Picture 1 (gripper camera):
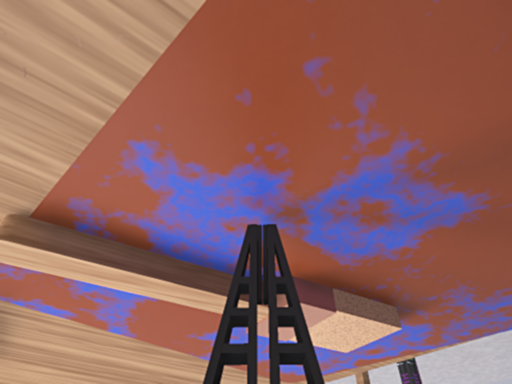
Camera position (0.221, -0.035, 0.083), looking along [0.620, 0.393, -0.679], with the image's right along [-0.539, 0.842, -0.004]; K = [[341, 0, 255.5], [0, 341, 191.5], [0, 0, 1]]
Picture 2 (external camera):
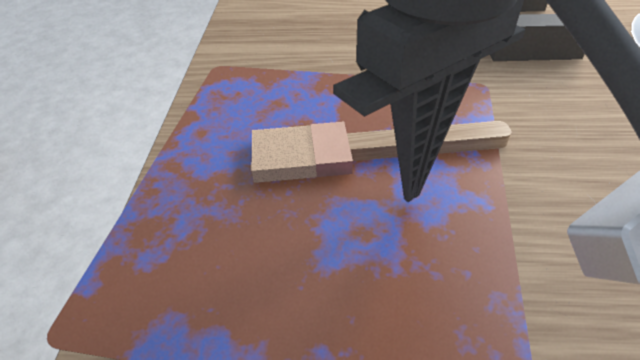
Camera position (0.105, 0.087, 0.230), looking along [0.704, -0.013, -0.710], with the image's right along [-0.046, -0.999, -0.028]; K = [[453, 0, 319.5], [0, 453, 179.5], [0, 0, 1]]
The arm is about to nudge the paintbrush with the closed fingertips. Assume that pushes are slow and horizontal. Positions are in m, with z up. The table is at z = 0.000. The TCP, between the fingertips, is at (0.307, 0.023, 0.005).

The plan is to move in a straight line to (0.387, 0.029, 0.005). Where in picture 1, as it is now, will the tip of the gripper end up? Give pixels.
(188, 307)

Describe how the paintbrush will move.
It slides, and turns counterclockwise by about 25° (seen from above).

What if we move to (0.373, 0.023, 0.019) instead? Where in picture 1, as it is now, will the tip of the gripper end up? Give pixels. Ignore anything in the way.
(185, 322)

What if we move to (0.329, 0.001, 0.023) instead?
(178, 278)
